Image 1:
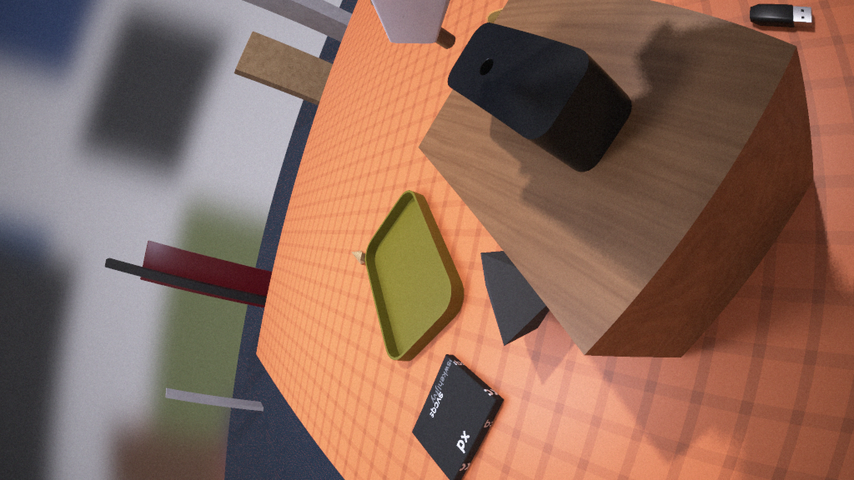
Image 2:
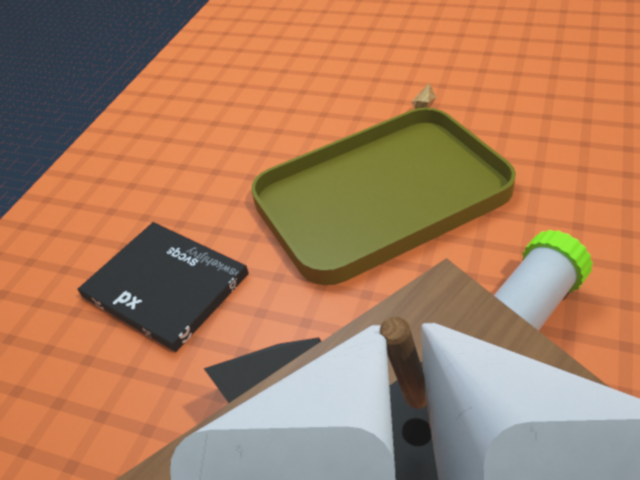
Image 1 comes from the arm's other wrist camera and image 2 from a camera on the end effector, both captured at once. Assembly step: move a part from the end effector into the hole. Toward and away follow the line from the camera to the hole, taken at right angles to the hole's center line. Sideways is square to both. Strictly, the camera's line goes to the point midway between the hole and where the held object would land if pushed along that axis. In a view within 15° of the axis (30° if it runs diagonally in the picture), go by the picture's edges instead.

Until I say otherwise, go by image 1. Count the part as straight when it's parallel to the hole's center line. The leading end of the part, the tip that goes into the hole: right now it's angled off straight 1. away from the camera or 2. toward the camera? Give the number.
1
